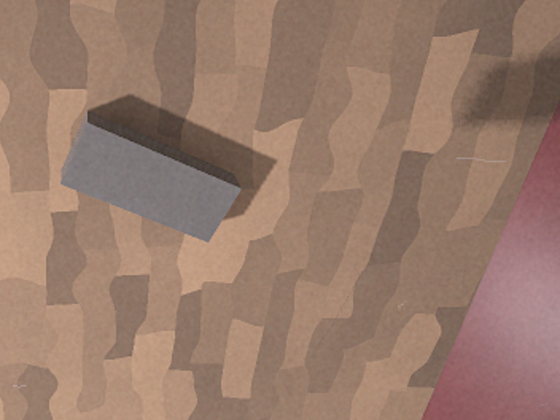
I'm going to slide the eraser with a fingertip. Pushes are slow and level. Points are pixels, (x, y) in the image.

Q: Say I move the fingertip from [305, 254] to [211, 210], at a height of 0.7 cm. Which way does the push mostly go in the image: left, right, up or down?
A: left

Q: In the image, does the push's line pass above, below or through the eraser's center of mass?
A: Through it

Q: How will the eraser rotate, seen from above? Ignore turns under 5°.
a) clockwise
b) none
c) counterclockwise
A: b
